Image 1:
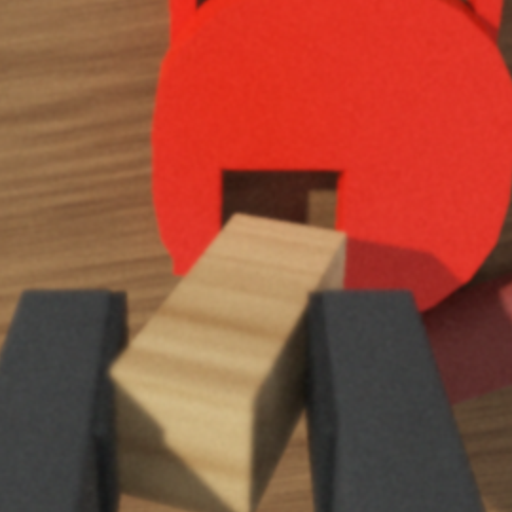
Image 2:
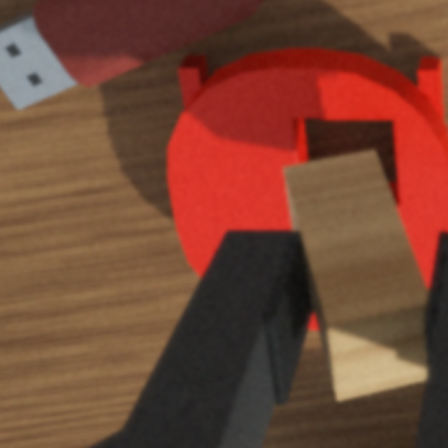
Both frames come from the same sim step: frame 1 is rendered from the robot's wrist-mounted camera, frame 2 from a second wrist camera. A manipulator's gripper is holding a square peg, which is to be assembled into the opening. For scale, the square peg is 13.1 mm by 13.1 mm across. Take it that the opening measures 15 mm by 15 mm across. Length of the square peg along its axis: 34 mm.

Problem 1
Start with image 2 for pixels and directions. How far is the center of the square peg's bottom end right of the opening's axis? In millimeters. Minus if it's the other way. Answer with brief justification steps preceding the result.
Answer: Leading end at (333, 194), opening at (346, 162)
Gap along the axis ≈ 9.9 mm
Pushed straight in, it lands at (344, 159)
Its miss has a component of 3.0 px left
Scale that way ≈ 6.67 px/mm
Offset = 3.0 / 6.67 = 0.4 mm
Answer: -0.4
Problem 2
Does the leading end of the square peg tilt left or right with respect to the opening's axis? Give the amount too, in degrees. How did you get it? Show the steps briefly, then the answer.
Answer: Leading end at (333, 194)
30 mm back along its center line: (378, 333)
If it were straight, that would be at (293, 321)
The difference has a component of 84.7 px right
At about 8.0 px/mm, that's 84.7 / 8.0 = 10.6 mm
Its tail end leans asin(10.6 / 30) = 21° that way, so its leading end points left
Answer: left, 21 degrees
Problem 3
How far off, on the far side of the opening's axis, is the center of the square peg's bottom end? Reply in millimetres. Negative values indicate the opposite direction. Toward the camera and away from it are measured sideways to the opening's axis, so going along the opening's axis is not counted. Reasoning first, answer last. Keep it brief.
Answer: Image 2: leading end at (333, 194), opening at (346, 162)
Image 1: leading end at (287, 274), opening at (281, 223)
Let g be the gap along the axis, d the offset away from image 2's camera, and s the offset to the right in image 2
s ≈ -0.4 mm
In image 2 it looks 4.9 mm out along the axis: 0.53 g + 0.85 d = 4.9
In image 1 it looks 5.9 mm out along the axis: 0.54 g - 0.76 d - 0.35 s = 5.9
Solving: g = 10.0 mm, d = -0.5 mm
Answer: -0.5
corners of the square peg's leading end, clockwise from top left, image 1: (235, 213), (346, 233), (340, 335), (233, 313)
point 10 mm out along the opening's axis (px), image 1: (285, 271)
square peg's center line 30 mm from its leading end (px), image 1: (194, 424)
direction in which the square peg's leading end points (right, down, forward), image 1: [0.33, -0.29, 0.90]
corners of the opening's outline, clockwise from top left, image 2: (292, 119), (392, 120), (398, 204), (302, 203)
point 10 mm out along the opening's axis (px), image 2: (335, 197)
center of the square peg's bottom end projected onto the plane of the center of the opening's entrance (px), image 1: (284, 227)
